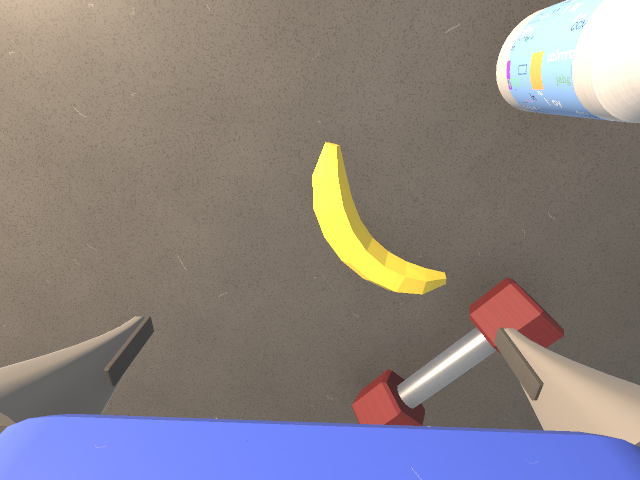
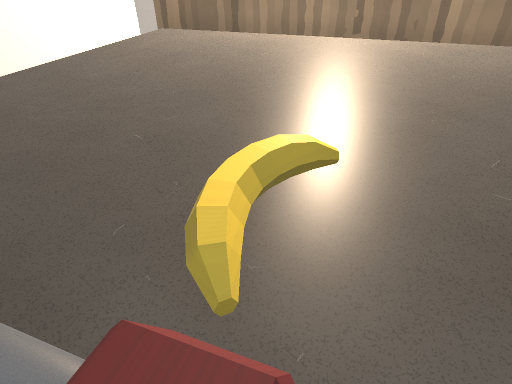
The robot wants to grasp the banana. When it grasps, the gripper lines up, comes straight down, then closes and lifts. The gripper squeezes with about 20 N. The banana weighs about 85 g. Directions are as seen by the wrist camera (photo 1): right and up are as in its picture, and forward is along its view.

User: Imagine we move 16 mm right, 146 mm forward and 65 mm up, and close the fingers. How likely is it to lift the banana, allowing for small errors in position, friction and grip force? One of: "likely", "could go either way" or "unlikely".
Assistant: could go either way
